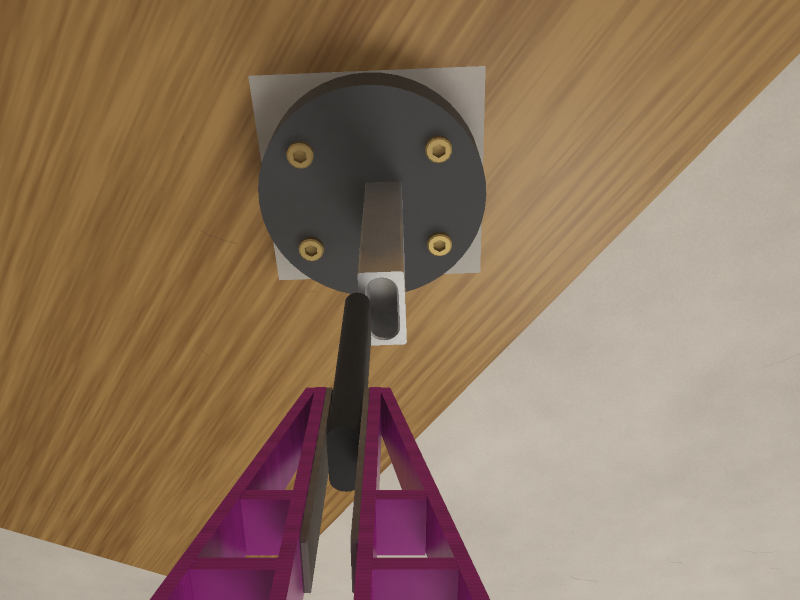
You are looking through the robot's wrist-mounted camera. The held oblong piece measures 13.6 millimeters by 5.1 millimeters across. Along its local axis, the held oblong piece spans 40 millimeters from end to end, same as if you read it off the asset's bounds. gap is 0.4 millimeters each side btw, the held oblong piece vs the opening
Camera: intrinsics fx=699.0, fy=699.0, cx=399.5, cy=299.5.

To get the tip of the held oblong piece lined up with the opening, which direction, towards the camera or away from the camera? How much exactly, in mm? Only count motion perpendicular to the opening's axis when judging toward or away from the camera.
Towards, 2.2 mm
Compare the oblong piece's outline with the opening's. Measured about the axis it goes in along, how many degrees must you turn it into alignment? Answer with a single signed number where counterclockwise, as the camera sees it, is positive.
+2 degrees
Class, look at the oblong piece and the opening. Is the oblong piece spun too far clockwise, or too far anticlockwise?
clockwise
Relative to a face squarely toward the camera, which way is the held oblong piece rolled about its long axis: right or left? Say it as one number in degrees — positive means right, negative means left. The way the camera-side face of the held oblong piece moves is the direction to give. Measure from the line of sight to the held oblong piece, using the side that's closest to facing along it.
-7
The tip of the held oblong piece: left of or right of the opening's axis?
Left
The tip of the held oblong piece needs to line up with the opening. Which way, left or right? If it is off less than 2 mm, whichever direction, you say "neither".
Right
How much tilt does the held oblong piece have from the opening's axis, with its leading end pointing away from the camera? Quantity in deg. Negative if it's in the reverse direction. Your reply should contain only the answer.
1
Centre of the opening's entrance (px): (382, 309)
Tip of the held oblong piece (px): (358, 321)
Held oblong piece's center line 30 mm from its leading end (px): (348, 418)
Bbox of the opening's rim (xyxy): [366, 279, 398, 338]
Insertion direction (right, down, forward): [-0.01, -0.53, 0.85]
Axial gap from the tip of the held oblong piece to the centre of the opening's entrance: 1.4 mm
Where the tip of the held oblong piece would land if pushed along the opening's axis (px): (358, 317)
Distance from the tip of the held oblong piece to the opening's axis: 5.3 mm
